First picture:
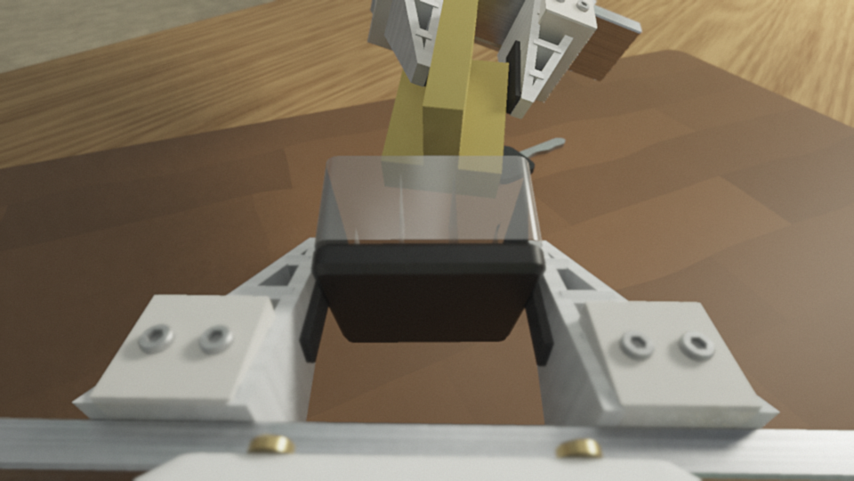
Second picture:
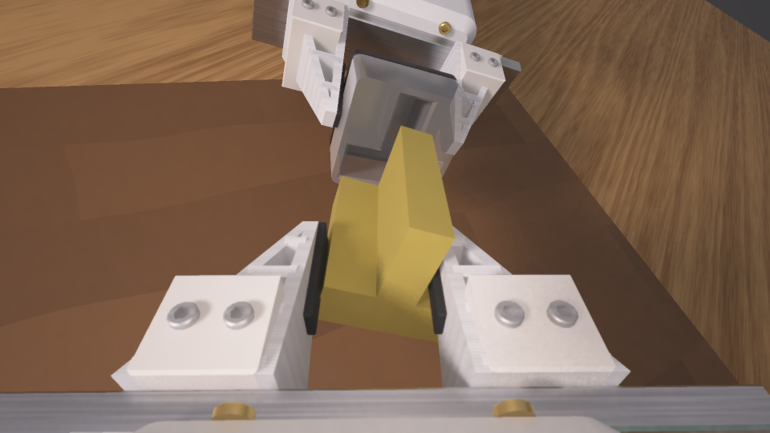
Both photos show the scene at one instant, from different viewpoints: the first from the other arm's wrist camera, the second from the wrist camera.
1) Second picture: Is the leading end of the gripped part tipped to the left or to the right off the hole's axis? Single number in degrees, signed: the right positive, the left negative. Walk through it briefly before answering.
Leading end at (397, 177)
30 mm back along its center line: (401, 246)
If it were straight, that would be at (416, 253)
The difference has a component of 13.2 px to the left
At about 4.24 px/mm, that's 13.2 / 4.24 = 3.1 mm
Its rear end leans asin(3.1 / 30) = 6° that way, so its leading end points to the right
So: 6
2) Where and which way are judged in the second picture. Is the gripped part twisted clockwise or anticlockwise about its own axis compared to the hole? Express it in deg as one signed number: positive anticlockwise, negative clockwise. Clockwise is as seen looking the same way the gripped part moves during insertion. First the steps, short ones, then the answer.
Across its leading end, its midline runs from (345, 163) to (446, 191)
Matched to the hole, that would run from (345, 163) to (447, 190)
So it's rolled about 1° clockwise
So: -1
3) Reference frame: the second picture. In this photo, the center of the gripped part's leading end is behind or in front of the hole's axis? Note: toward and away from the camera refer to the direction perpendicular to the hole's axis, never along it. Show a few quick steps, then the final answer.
The second picture: leading end at (397, 177), hole at (400, 145)
The first picture: leading end at (441, 155), hole at (426, 214)
Let g be the gap along the axis, d the offset away from the second picture's camera, and s the offset to the right in the second picture
s ≈ -3.5 mm
In the second picture it looks 8.6 mm out along the axis: 0.55 g + 0.83 d + 0.02 s = 8.6
In the first picture it looks 14.7 mm out along the axis: 0.83 g - 0.47 d + 0.31 s = 14.7
Solving: g = 18.1 mm, d = -1.6 mm
So: In front
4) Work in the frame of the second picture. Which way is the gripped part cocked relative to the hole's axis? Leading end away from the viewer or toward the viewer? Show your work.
Leading end at (397, 177)
30 mm back along its center line: (401, 246)
If it were straight, that would be at (416, 253)
The difference has a component of 9.0 px toward the viewer
At about 2.79 px/mm, that's 9.0 / 2.79 = 3.2 mm
Its rear end leans asin(3.2 / 30) = 6° that way, so its leading end points away from the viewer
So: Away
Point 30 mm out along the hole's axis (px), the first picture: (425, 120)
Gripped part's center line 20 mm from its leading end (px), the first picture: (449, 99)
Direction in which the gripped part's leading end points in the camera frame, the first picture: [-0.13, 0.87, -0.48]
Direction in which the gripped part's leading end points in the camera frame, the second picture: [0.00, -0.62, 0.78]
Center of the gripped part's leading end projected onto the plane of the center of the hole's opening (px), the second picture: (389, 144)
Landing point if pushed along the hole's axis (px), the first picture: (443, 215)
